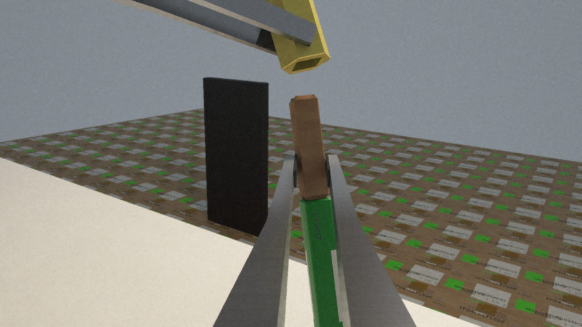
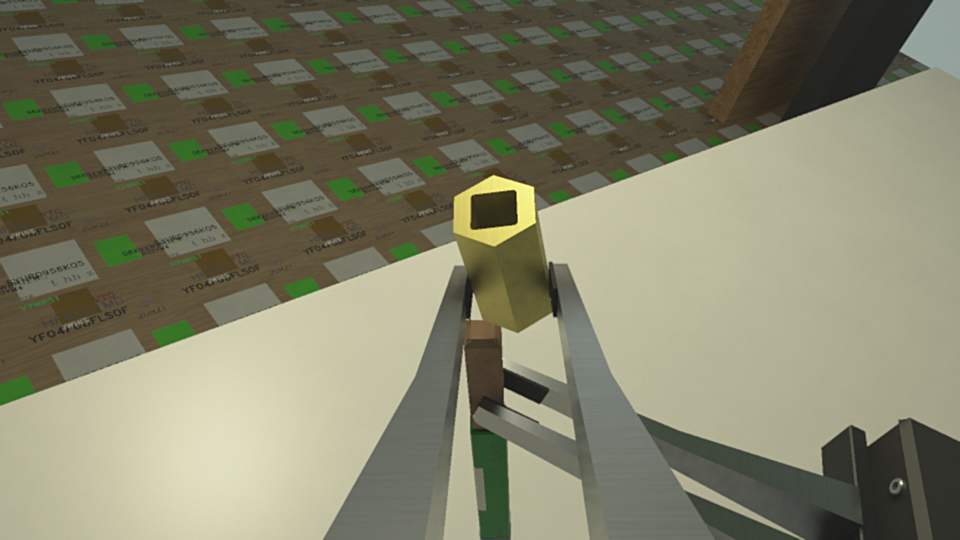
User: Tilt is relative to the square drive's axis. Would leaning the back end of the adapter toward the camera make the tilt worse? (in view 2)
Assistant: Yes
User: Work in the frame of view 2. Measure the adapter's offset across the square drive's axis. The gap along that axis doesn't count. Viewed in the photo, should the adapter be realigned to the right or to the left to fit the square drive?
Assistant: Left
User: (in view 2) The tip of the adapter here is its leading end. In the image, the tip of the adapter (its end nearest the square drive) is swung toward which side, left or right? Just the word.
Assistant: right
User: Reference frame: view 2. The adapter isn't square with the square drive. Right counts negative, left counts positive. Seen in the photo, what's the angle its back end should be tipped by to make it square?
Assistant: -8°
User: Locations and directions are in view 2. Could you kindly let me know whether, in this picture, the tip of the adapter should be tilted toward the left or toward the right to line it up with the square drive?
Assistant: The tip should be tilted toward the left.
